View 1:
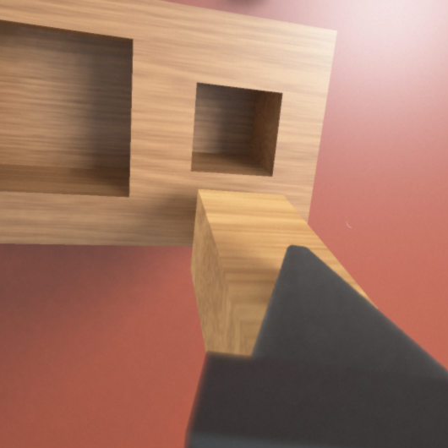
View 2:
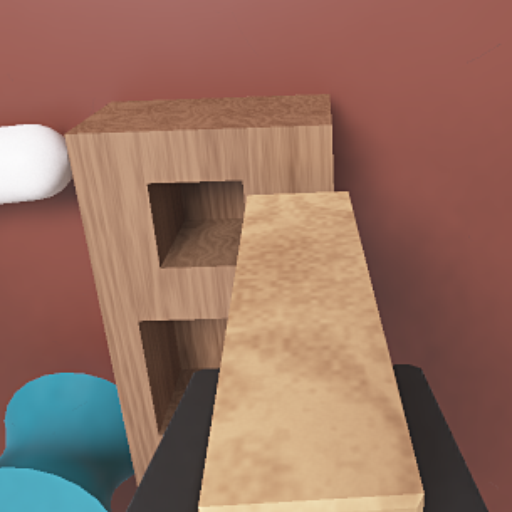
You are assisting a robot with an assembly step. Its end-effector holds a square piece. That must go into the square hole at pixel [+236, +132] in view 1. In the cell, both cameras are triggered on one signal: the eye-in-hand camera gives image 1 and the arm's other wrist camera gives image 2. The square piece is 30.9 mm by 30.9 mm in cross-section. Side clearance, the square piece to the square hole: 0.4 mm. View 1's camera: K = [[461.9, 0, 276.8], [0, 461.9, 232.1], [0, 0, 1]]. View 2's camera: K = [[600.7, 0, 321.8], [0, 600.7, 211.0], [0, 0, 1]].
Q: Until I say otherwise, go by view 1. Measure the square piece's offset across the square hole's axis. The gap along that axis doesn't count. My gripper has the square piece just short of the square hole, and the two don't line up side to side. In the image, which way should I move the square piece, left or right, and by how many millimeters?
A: Right, 3.8 mm
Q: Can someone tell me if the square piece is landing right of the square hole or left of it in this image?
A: It's landing left of it.
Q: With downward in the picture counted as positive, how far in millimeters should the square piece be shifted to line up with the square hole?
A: -34.1 mm
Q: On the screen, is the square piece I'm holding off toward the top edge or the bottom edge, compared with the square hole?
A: bottom
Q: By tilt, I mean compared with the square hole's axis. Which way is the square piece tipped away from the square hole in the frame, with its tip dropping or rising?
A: rising
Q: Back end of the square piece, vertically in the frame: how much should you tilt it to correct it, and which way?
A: 3°, up
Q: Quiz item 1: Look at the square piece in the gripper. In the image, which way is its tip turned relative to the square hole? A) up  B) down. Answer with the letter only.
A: A
